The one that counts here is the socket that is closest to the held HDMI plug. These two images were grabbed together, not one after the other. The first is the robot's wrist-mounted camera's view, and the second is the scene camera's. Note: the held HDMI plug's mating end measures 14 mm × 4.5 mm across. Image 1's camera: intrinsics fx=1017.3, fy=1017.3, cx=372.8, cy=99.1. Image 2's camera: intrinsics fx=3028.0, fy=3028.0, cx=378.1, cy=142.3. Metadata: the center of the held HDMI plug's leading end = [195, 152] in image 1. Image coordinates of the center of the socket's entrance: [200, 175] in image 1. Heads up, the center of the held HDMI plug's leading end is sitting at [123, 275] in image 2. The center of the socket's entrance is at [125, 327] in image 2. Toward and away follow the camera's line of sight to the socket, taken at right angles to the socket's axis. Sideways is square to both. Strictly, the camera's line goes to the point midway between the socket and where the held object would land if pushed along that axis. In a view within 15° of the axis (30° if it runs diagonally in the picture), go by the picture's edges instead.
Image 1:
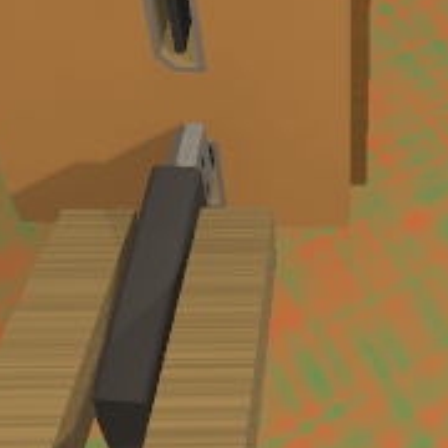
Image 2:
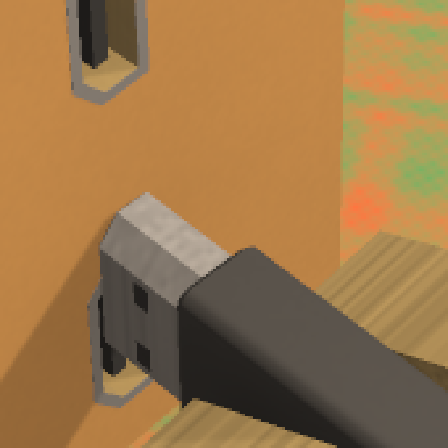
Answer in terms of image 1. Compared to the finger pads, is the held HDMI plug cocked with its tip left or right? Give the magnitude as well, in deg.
5° right
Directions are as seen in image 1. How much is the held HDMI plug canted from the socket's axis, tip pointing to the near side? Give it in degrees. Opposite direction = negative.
1
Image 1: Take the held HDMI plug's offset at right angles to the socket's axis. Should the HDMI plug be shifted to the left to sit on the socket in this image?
No
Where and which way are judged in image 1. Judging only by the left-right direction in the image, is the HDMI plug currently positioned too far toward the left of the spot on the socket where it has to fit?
Yes
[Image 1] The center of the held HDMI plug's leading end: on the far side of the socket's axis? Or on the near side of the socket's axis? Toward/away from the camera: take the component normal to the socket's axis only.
Near side
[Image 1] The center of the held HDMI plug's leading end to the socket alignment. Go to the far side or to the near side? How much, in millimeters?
5.6 mm to the far side
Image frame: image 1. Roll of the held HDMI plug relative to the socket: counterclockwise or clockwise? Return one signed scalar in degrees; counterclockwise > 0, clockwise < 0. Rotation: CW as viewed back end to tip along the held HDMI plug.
0
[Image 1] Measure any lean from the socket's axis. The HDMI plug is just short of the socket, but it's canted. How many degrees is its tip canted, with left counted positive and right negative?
-3°
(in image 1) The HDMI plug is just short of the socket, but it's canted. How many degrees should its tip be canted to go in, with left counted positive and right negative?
+3°
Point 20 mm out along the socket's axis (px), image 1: [181, 285]
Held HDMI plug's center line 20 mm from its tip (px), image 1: [168, 264]
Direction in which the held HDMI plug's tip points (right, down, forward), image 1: [0.06, -0.73, 0.68]
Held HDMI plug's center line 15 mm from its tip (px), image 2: [277, 395]
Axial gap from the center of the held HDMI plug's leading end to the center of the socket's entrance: 0.3 mm
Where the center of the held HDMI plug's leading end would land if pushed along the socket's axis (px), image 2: [121, 273]
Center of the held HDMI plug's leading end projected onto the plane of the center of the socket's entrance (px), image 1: [195, 151]
